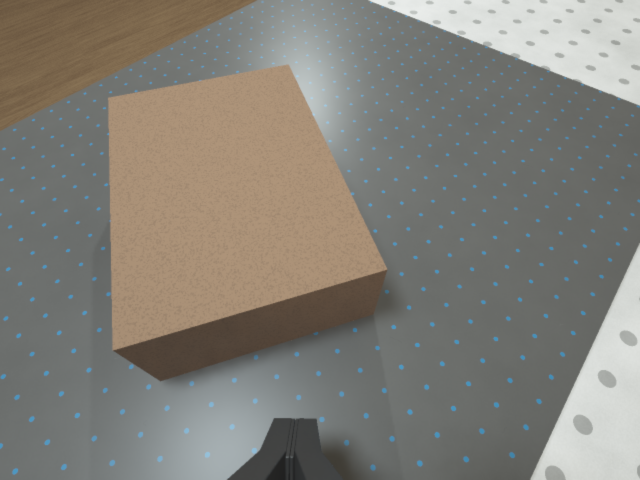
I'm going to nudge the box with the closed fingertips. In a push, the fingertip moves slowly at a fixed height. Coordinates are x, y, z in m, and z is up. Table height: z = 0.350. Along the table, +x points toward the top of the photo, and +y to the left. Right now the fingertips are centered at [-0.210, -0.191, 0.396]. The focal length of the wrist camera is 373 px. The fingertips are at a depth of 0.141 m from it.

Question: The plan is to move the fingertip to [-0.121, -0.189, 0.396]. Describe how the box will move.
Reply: It slides, and turns counterclockwise by about 10° (seen from above).

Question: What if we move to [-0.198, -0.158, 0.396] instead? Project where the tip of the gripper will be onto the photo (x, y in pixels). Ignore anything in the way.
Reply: [212, 407]

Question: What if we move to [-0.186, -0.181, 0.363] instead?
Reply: [280, 393]
